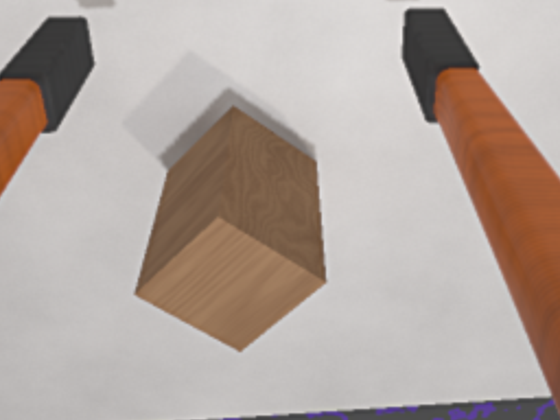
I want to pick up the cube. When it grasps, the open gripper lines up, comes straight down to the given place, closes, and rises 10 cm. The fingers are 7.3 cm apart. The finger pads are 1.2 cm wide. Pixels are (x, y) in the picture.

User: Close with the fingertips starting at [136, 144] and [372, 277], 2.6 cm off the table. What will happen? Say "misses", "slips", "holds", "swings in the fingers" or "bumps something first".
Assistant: holds
